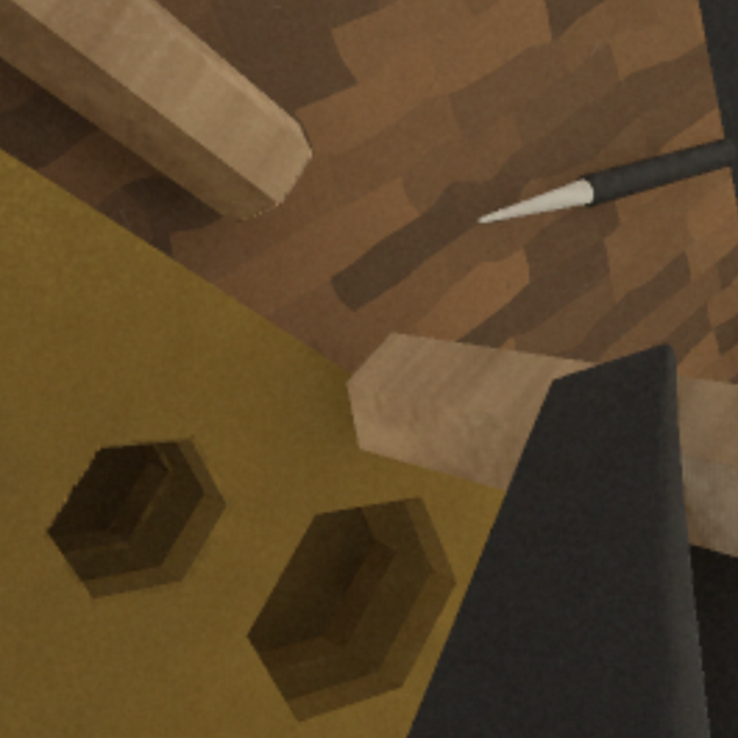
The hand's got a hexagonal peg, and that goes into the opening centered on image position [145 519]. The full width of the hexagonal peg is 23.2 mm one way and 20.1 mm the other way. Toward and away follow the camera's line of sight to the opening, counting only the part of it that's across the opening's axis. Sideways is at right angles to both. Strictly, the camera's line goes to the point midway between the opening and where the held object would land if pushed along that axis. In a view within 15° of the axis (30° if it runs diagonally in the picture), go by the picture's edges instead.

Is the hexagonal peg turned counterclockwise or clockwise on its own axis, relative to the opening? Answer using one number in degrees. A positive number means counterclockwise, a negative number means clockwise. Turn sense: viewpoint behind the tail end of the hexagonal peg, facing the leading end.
-16

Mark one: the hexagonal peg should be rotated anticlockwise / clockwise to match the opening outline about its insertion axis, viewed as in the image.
anticlockwise

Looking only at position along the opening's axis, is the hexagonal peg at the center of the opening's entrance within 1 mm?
no

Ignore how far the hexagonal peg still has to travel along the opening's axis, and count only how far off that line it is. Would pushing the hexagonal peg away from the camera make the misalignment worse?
Yes

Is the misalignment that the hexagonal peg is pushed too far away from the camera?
Yes

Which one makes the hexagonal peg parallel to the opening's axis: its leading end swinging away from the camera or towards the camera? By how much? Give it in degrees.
5° towards

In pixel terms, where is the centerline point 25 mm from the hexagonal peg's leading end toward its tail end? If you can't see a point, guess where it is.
[493, 417]

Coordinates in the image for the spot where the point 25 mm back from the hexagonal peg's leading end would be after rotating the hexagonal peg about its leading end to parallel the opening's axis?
[497, 433]

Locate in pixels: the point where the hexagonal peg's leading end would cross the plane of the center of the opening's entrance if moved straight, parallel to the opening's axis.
[367, 385]

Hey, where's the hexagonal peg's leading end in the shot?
[399, 397]

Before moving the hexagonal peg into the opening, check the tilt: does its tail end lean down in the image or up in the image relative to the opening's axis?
up

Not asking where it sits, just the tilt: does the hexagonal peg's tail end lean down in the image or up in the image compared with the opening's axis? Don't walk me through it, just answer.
up

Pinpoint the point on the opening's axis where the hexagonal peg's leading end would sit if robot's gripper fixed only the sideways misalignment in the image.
[174, 538]
